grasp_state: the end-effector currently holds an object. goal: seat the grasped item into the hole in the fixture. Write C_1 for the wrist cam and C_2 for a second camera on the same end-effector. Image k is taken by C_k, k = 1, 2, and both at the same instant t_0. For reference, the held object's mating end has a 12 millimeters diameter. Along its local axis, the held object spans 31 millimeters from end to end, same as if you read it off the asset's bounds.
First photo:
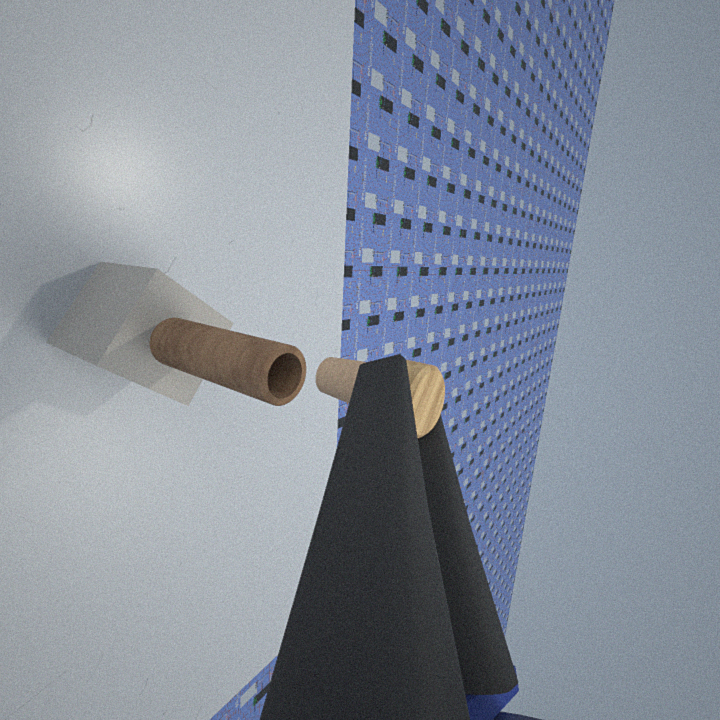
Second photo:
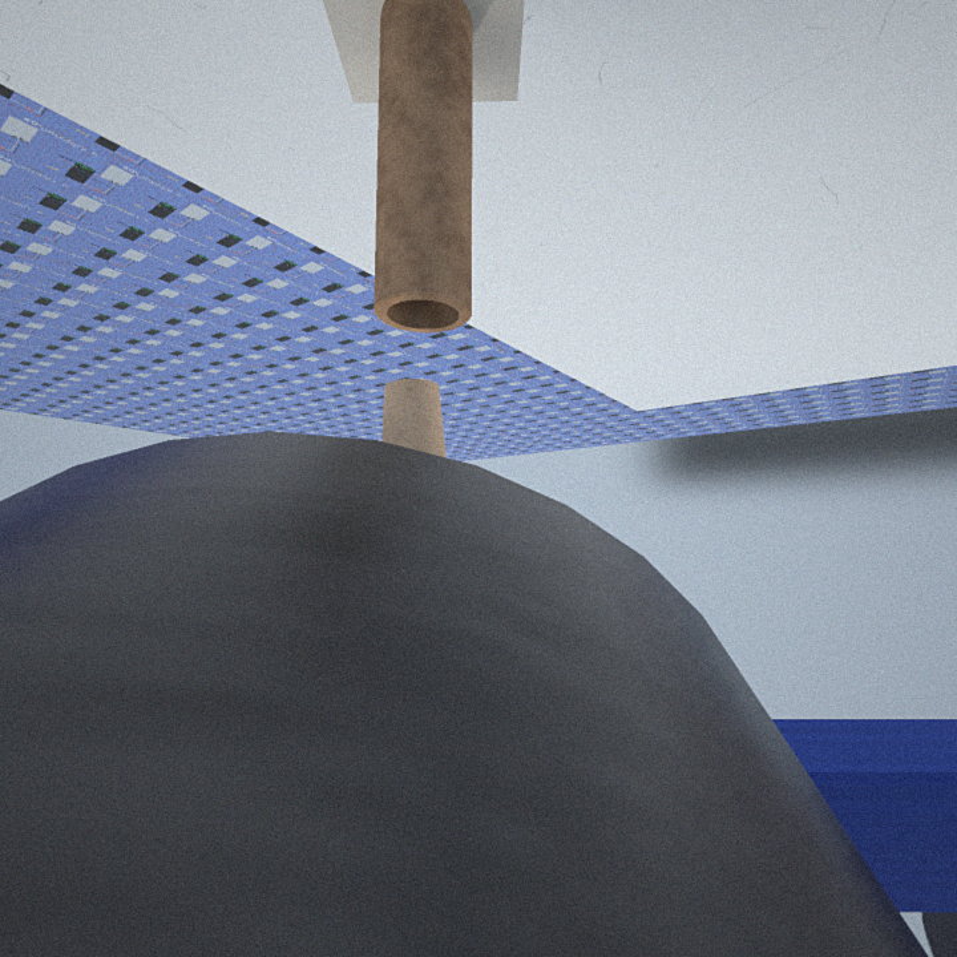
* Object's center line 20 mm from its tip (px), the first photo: [389, 391]
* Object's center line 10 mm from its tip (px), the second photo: [413, 440]
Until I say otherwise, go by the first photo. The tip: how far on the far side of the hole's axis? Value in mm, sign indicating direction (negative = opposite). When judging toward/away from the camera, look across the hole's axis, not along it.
+3
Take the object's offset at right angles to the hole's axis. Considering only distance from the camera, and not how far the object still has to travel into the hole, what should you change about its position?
Move it closer to the camera
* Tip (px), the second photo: [411, 386]
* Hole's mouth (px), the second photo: [423, 315]
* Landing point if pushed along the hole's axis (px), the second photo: [412, 324]
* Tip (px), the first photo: [328, 375]
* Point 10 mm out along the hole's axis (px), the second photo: [422, 369]
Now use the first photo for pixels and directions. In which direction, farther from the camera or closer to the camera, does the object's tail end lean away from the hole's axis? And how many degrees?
2.3° closer
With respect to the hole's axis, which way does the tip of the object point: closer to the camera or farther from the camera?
Farther
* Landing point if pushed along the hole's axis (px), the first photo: [296, 366]
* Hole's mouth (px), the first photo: [285, 375]
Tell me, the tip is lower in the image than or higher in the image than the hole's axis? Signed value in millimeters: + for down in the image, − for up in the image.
-3
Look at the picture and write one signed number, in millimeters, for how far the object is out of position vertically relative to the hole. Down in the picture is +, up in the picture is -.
-3 mm
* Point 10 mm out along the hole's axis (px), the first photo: [311, 383]
